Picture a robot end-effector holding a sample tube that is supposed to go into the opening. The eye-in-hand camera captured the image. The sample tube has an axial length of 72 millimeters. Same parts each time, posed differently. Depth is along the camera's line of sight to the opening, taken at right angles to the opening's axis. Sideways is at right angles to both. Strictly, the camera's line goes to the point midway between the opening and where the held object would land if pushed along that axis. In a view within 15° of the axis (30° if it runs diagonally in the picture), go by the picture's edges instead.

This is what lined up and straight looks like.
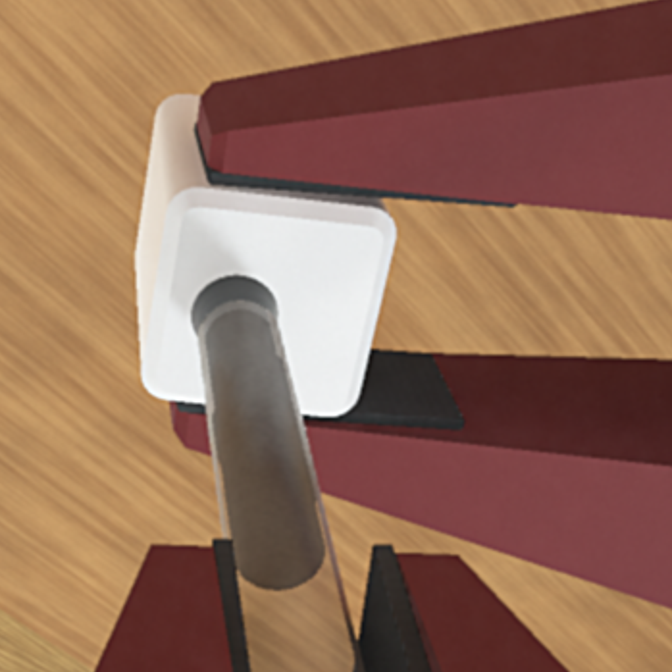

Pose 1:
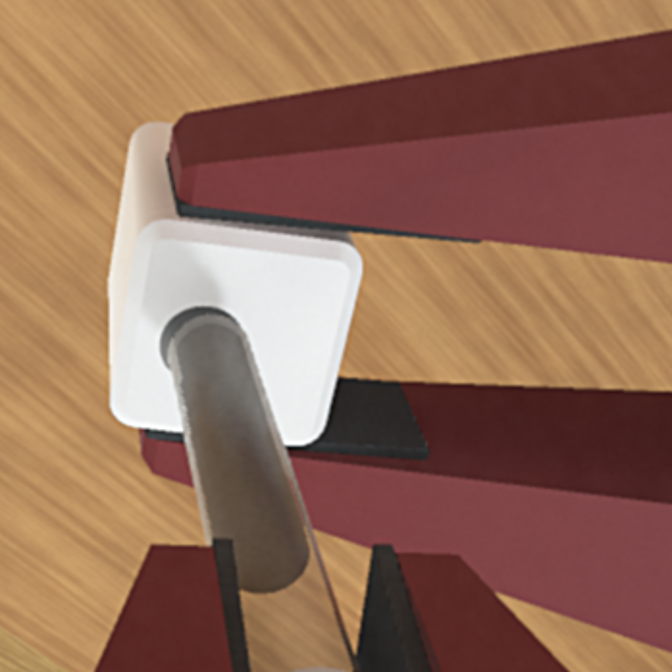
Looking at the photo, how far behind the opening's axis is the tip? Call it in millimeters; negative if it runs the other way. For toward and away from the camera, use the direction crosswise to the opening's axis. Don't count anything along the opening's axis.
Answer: -1.8

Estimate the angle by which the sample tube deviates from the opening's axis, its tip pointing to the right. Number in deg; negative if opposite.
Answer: -2.9

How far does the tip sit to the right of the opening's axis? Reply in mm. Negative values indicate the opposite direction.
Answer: 0.6
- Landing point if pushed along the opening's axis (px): [205, 329]

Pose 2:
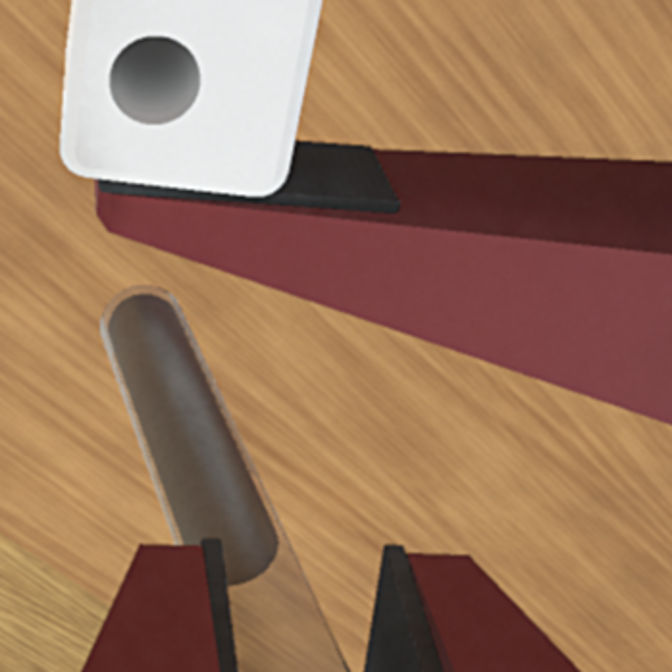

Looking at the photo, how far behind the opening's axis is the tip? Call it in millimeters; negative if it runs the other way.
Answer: 21.0

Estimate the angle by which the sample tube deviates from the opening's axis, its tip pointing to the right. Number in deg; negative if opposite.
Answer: -9.5

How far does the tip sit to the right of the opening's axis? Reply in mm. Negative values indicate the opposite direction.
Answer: -3.1
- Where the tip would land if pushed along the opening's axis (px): [137, 272]

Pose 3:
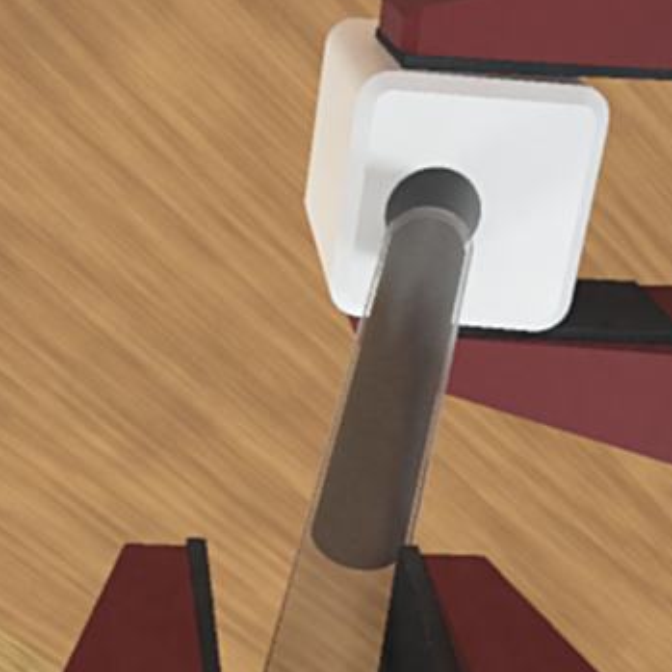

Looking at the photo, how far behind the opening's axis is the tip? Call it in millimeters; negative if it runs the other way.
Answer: 1.4

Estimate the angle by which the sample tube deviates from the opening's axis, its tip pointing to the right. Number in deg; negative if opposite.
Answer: 22.8

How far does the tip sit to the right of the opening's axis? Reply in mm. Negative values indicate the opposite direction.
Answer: -1.5
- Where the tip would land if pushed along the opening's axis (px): [425, 232]

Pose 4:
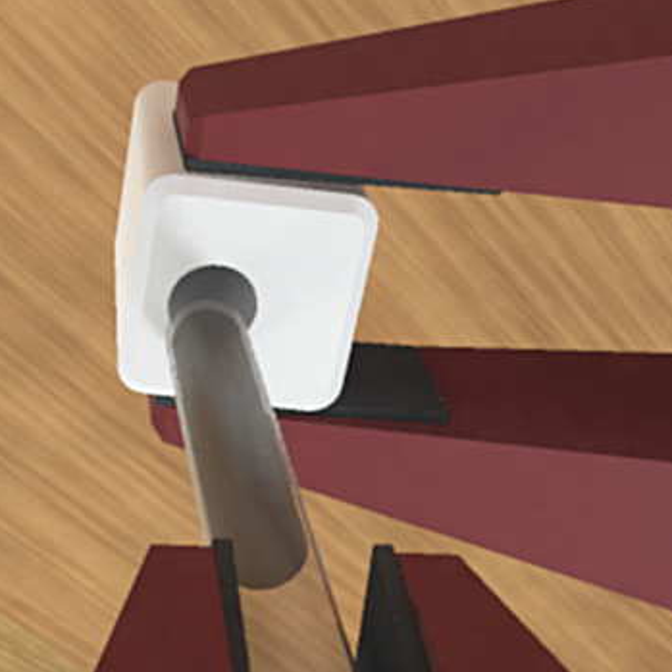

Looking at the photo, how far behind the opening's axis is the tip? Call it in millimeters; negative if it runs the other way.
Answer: 2.3

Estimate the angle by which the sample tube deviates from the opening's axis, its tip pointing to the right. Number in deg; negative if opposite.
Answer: -3.0

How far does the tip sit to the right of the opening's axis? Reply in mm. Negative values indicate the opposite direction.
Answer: -1.2
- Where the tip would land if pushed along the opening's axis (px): [204, 328]

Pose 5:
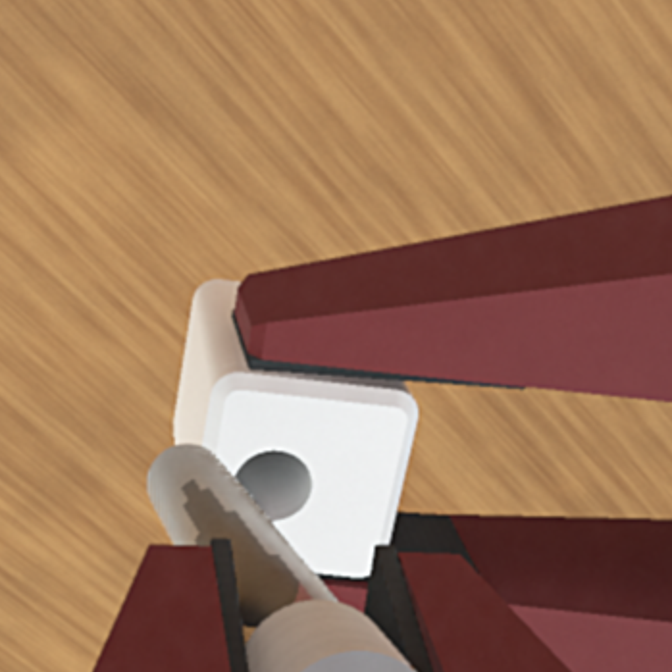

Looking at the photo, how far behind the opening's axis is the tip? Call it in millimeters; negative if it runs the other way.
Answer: -9.0

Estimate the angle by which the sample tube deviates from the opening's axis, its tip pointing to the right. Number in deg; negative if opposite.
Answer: -7.3

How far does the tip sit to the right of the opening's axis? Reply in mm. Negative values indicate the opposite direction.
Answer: -9.3
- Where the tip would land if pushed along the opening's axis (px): [179, 431]
